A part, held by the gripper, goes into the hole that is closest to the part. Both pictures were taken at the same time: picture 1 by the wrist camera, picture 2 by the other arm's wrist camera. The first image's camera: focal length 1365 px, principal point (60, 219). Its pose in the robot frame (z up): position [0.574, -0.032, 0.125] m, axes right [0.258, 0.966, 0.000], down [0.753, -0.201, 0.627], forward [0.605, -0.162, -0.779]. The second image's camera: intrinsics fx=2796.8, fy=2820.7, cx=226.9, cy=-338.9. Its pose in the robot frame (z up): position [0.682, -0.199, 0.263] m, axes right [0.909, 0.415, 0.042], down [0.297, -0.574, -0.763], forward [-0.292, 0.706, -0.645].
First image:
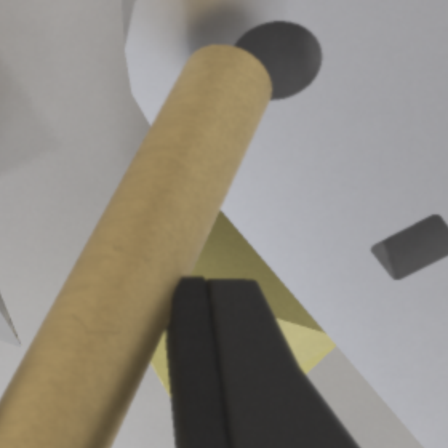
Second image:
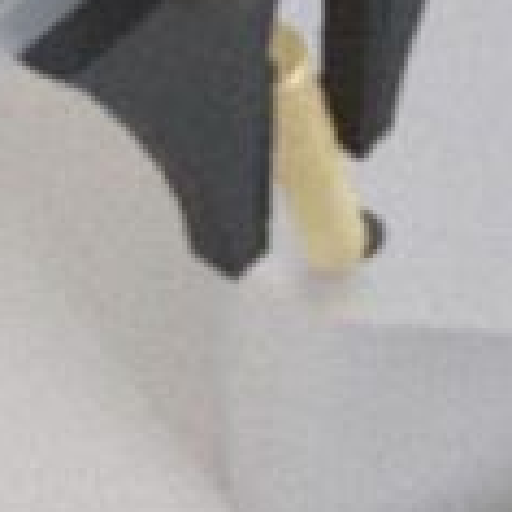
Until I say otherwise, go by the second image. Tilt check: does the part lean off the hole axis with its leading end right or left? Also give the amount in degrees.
9° right
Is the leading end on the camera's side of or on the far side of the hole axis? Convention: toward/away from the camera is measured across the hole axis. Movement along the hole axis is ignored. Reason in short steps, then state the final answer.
The second image: leading end at (333, 240), hole at (353, 233)
The first image: leading end at (227, 81), hole at (275, 61)
Let g be the gap along the axis, d the offset away from the second image's camera, and s the offset to the right in the second image
s ≈ -1.9 mm
In the second image it looks -0.9 mm out along the axis: 0.62 g + 0.78 d = -0.9
In the first image it looks -3.5 mm across the axis (right is positive): 0.96 d + 0.28 s = -3.5
Solving: g = 2.4 mm, d = -3.1 mm
So: camera's side
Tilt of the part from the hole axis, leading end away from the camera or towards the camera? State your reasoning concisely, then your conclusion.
Leading end at (333, 240)
30 mm back along its center line: (292, 123)
If it were straight, that would be at (355, 30)
The difference has a component of 84.4 px towards the camera
At about 8.48 px/mm, that's 84.4 / 8.48 = 10.0 mm
Its tail end leans asin(10.0 / 30) = 19° that way, so its leading end points away from the camera
So: away
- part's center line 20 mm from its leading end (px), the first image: (135, 264)
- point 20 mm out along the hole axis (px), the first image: (315, 239)
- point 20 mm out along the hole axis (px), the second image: (368, 99)
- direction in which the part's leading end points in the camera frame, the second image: [0.15, 0.52, 0.84]
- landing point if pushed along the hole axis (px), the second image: (331, 256)
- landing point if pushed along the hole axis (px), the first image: (224, 62)
